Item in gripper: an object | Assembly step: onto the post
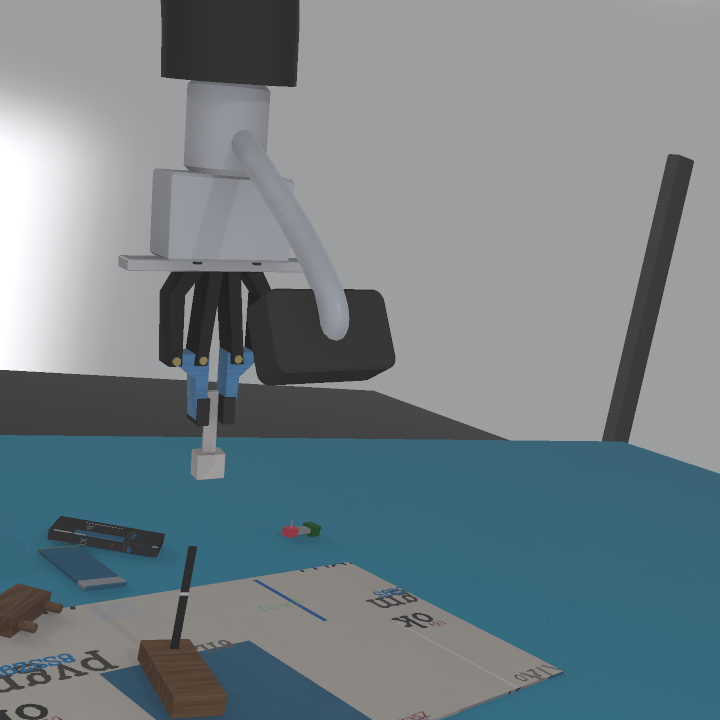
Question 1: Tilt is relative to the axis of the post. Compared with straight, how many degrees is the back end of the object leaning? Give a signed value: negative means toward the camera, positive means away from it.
-4.8°
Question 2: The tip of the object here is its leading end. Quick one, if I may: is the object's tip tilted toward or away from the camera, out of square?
Away
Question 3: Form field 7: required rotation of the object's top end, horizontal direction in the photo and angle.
Right, 6.7°
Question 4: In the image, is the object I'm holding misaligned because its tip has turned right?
Yes
